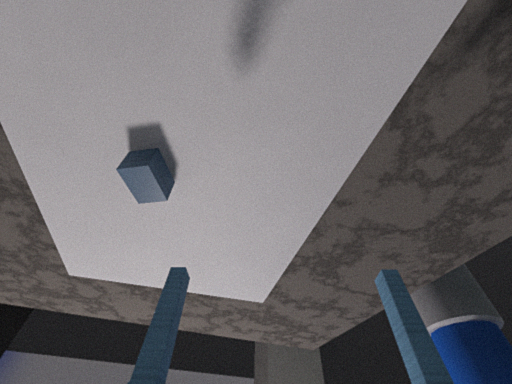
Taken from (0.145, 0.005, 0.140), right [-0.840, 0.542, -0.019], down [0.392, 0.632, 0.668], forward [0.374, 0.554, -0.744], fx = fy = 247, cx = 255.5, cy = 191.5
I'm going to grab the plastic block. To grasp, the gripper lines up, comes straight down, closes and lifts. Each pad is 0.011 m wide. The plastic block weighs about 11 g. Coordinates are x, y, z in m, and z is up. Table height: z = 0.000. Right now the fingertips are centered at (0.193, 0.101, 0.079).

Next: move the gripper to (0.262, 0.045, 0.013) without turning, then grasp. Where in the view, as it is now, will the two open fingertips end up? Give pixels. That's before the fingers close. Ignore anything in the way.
(72, 170) and (208, 171)

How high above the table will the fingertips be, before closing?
0.013 m

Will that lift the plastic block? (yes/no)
yes

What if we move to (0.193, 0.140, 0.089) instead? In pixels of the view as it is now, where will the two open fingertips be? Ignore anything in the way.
(235, 324) and (404, 327)

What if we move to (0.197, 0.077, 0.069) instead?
(149, 232) and (346, 234)

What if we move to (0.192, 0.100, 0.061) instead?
(194, 240) and (366, 242)

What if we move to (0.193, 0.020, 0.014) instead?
(102, 77) and (285, 76)

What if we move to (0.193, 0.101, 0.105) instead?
(173, 333) and (401, 337)

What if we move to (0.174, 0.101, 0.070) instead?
(222, 244) and (413, 246)

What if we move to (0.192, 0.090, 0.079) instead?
(174, 262) and (373, 264)
